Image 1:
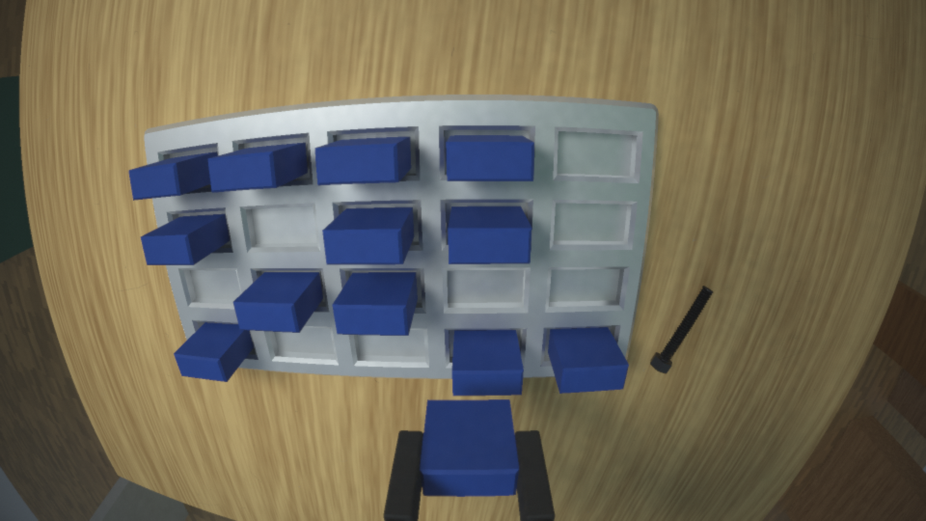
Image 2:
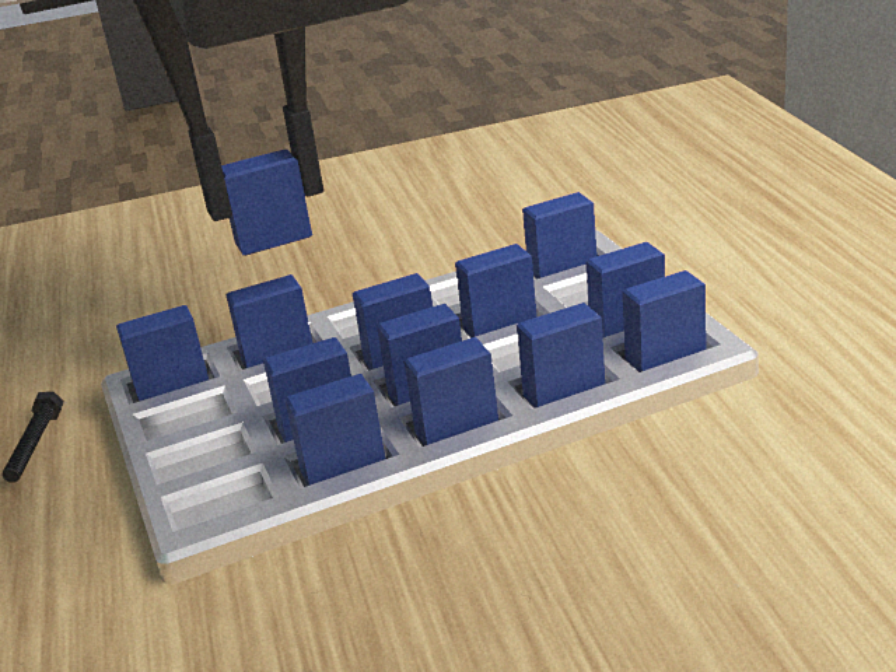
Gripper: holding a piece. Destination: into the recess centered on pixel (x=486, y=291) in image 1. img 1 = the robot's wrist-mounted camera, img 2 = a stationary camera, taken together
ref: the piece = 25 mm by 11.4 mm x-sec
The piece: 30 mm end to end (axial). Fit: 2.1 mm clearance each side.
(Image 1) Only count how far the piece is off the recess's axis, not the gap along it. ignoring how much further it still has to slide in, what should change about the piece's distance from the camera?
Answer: make it closer

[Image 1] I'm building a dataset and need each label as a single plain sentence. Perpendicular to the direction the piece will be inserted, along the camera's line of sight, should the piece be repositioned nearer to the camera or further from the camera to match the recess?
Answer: It should be repositioned nearer to the camera.

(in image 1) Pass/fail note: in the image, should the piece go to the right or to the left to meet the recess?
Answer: To the right

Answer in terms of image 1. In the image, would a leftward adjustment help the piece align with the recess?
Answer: No
